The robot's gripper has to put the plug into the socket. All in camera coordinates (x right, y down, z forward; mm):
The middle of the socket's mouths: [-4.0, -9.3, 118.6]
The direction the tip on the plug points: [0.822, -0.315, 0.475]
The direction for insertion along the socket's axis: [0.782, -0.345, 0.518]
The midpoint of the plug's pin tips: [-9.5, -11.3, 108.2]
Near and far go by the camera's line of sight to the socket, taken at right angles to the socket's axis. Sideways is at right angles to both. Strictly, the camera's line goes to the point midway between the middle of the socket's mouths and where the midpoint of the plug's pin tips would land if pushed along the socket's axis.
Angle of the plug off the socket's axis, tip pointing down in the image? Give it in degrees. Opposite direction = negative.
2

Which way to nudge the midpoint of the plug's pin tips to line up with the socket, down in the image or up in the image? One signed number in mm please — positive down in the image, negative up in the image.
4.9

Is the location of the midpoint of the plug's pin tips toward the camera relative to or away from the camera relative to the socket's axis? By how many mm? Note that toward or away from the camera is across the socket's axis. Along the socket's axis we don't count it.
6.2 mm toward

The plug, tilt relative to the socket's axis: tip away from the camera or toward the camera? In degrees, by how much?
3° toward
